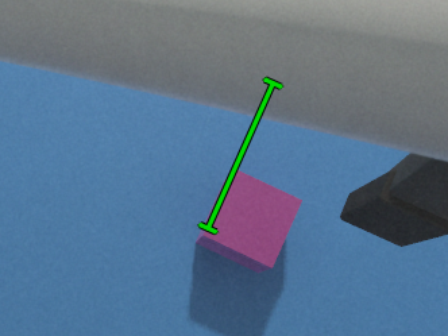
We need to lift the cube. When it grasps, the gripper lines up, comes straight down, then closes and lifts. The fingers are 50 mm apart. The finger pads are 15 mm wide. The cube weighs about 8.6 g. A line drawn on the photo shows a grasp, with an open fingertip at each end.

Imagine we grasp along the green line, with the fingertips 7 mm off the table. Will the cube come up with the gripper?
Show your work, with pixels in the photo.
Open fingertips: (208, 228) and (273, 83)
Way in: a finger hits the cube at (240, 239).
Answer: No
